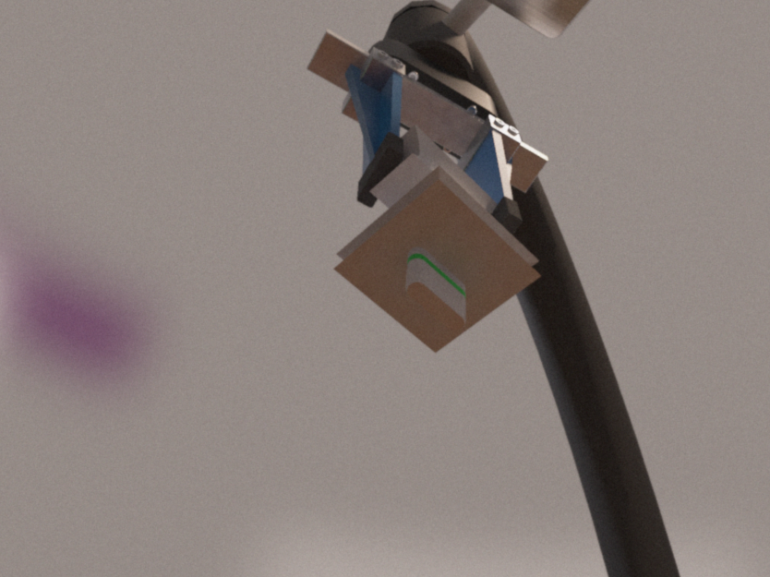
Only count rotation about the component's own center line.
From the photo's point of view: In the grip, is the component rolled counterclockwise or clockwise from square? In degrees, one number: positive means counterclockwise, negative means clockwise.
-15.0
